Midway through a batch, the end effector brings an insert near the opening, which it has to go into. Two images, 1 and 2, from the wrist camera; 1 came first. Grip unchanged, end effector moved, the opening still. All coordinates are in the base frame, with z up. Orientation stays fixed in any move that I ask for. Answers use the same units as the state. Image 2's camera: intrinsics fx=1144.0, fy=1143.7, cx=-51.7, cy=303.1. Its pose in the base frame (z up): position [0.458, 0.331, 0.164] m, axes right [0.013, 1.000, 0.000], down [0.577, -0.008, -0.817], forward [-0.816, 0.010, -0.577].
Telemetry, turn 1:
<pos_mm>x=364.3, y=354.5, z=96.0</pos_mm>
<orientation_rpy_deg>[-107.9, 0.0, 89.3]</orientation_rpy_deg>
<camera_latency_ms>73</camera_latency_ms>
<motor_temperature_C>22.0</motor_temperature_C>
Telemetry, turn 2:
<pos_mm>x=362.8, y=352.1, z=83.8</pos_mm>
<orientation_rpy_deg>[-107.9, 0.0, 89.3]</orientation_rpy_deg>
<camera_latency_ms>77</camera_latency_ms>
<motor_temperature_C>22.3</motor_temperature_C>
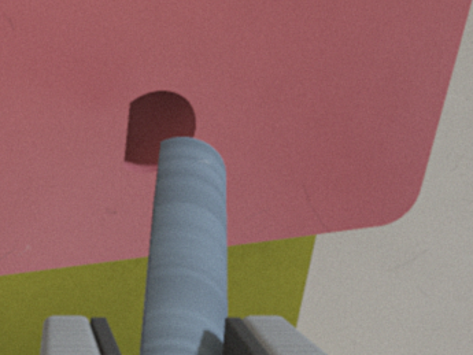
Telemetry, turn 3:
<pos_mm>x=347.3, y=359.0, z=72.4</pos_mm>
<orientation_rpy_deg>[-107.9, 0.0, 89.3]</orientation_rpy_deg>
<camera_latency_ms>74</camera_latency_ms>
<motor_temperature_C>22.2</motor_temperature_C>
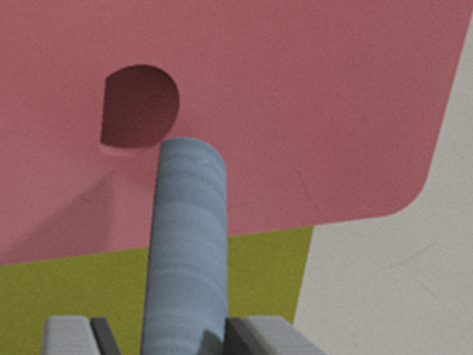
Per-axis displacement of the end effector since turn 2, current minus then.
x=-15.5, y=6.9, z=-11.4

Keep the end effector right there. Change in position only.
x=0.0, y=0.0, z=0.0

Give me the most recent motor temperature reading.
22.2 C
